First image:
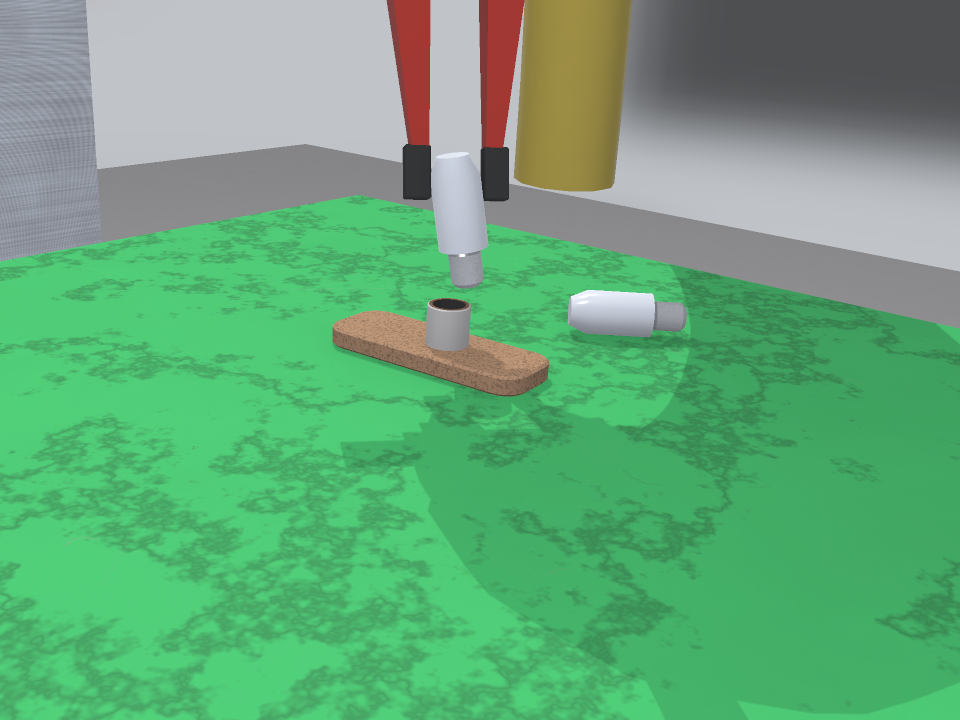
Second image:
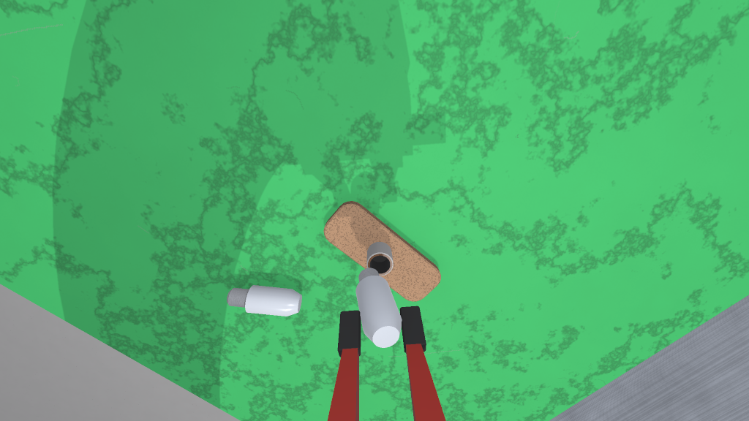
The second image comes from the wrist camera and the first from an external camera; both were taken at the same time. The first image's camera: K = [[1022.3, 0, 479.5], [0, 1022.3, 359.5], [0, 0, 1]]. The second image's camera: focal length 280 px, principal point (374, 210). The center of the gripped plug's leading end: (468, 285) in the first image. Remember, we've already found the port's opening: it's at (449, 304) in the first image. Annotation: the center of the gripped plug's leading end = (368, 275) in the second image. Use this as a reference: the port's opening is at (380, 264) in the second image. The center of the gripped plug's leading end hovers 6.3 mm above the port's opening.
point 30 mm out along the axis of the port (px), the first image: (453, 222)
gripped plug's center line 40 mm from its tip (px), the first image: (454, 175)
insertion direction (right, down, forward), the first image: [-0.06, 0.93, 0.35]
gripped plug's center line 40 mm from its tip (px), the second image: (382, 325)
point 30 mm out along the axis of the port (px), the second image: (381, 295)
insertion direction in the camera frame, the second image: [-0.01, -0.32, 0.95]
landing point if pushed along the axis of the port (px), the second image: (368, 269)
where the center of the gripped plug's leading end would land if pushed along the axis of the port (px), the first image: (467, 302)

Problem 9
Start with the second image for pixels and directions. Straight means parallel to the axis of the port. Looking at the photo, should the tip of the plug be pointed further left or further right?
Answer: It should be pointed further right.

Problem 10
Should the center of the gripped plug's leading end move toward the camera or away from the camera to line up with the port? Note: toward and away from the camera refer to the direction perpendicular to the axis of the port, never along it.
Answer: toward

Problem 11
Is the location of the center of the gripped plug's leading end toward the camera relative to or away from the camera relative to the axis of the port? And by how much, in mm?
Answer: away, 3.1 mm

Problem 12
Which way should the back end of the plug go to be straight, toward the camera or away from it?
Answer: Toward the camera, by 2°.

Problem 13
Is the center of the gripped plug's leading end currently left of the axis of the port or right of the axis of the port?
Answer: left

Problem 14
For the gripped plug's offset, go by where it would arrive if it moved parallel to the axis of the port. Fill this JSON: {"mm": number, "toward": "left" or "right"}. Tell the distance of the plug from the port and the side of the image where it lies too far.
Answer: {"mm": 6.9, "toward": "left"}
